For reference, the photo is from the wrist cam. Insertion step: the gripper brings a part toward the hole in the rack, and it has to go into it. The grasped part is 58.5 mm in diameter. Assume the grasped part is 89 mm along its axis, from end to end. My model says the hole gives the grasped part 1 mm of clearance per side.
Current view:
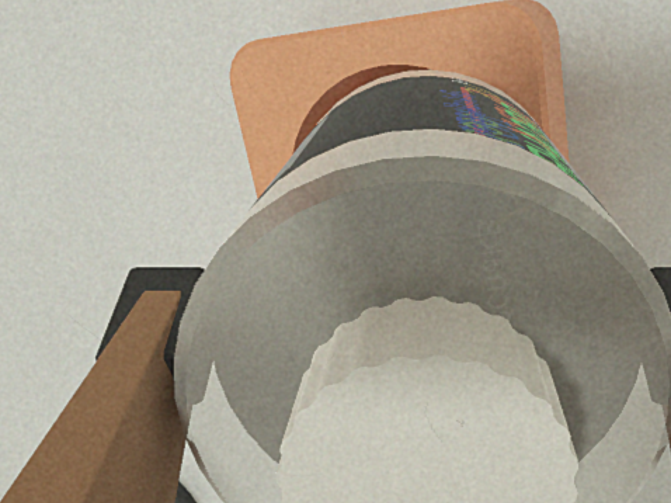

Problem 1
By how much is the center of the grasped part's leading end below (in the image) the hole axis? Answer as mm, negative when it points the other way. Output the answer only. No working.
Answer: -2.1
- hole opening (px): (403, 191)
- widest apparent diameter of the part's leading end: 247 px
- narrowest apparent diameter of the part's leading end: 236 px
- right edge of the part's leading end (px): (551, 205)
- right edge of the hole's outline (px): (526, 201)
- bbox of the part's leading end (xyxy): [304, 79, 551, 316]
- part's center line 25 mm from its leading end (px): (427, 247)
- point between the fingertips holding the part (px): (427, 292)
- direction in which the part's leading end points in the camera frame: [0.00, -0.37, 0.93]
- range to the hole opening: 16.6 cm
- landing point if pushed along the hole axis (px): (444, 186)
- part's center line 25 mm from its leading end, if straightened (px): (391, 245)
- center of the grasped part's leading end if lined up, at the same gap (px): (382, 210)
